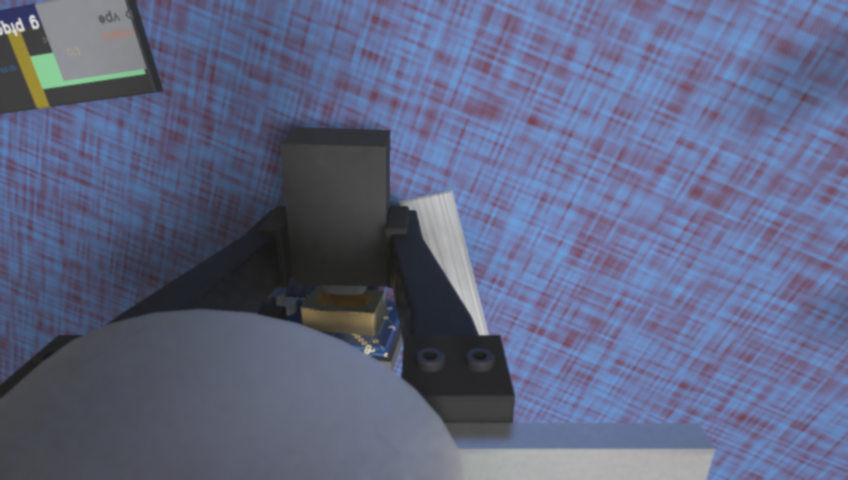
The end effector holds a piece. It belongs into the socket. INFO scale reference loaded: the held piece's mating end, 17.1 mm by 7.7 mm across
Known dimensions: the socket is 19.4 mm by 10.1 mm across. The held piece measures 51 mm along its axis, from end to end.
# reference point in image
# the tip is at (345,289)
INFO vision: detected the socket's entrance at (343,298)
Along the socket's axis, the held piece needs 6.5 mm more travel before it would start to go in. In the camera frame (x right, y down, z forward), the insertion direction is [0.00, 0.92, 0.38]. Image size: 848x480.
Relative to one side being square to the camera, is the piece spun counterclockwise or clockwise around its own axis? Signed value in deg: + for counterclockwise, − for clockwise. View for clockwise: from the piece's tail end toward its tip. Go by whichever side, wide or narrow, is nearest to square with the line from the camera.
-9

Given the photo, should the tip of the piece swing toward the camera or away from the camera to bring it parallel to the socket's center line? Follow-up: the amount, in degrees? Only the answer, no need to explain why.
toward, 3°

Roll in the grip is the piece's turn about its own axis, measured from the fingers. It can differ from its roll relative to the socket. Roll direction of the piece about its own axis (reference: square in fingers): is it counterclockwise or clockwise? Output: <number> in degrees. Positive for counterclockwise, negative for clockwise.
0

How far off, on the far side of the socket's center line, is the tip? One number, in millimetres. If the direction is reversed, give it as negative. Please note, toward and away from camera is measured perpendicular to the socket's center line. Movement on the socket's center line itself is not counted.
-6

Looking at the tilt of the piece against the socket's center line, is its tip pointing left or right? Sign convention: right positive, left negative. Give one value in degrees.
-1

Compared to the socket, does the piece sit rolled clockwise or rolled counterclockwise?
counterclockwise

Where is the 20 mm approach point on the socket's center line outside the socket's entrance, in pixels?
(340,245)

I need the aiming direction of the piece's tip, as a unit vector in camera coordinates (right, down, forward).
[-0.03, 0.90, 0.43]

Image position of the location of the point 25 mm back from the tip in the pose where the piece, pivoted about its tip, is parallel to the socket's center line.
(340,218)

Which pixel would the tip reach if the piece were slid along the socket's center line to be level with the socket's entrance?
(346,306)
